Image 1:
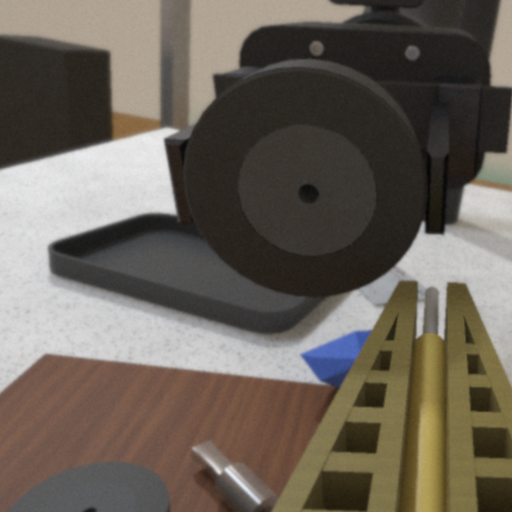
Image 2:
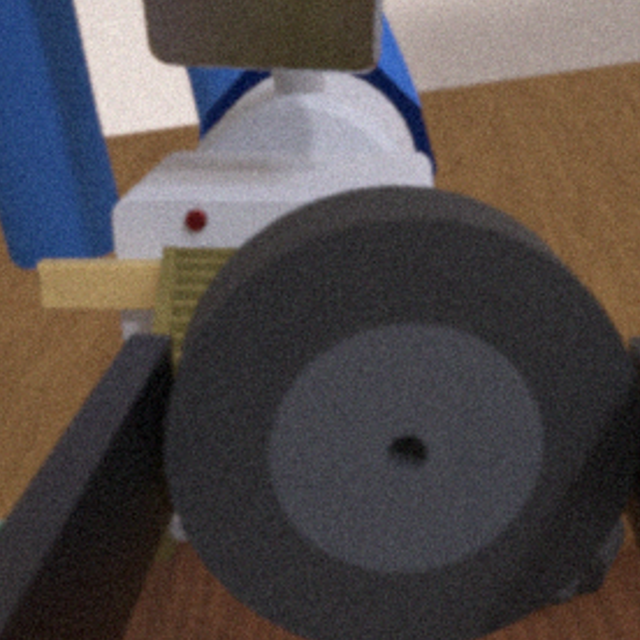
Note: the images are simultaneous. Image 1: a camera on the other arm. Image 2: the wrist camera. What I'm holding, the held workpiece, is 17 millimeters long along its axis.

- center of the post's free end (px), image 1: (432, 292)
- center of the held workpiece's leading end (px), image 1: (308, 194)
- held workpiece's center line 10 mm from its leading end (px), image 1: (313, 180)
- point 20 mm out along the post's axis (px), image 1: (433, 255)
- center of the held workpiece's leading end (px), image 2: (391, 394)
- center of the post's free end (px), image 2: (182, 530)
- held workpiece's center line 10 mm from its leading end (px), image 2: (400, 428)
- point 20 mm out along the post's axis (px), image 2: (150, 616)
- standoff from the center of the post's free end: 3.3 mm
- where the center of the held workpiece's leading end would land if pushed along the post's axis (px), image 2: (391, 384)
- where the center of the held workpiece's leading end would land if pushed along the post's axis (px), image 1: (304, 199)
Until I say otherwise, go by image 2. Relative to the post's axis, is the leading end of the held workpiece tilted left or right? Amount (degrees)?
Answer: 6° left
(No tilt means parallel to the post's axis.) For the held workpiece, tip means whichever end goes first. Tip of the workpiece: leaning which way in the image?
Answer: Left
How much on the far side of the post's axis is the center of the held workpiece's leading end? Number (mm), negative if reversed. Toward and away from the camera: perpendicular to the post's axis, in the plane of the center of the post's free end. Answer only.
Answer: -26.0
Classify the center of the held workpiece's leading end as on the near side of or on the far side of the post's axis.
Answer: near side
